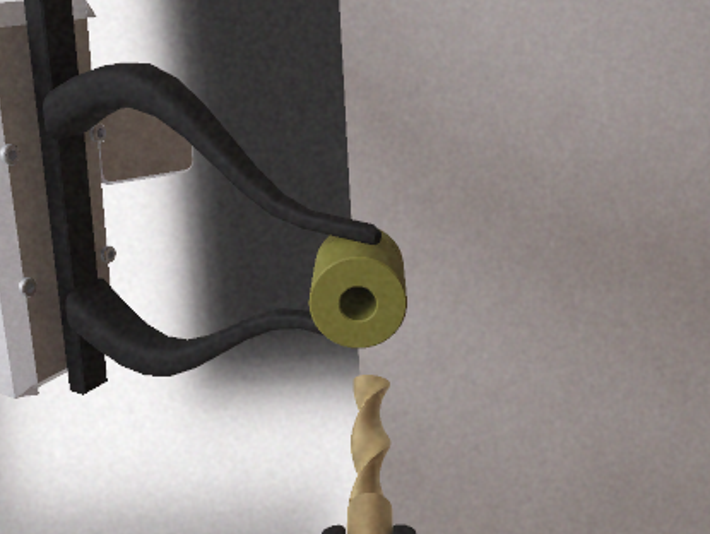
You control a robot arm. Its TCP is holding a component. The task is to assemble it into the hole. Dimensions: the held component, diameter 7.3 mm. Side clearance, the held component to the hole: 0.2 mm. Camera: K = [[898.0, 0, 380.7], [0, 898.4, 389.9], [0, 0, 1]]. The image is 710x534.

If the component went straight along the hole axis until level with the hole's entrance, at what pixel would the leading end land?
(371, 337)
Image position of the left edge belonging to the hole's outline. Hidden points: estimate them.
(340, 303)
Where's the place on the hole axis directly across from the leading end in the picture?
(356, 345)
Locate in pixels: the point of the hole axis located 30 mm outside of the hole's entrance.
(356, 364)
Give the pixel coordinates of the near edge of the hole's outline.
(358, 287)
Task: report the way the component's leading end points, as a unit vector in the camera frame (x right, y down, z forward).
[0.00, -0.58, 0.82]
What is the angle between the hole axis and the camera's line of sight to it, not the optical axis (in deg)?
21.4°
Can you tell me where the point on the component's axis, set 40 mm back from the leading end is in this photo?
(369, 525)
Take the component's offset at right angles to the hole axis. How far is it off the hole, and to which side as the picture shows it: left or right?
3 mm to the right
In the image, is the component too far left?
No
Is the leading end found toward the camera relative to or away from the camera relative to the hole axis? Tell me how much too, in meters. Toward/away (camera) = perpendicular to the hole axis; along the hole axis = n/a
Away, 0.008 m
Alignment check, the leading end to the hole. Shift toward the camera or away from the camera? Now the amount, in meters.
Toward, 0.008 m
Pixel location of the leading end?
(371, 381)
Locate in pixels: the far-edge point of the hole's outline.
(358, 321)
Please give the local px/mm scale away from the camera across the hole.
4.4
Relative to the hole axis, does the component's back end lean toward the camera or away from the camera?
Away
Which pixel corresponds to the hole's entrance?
(358, 304)
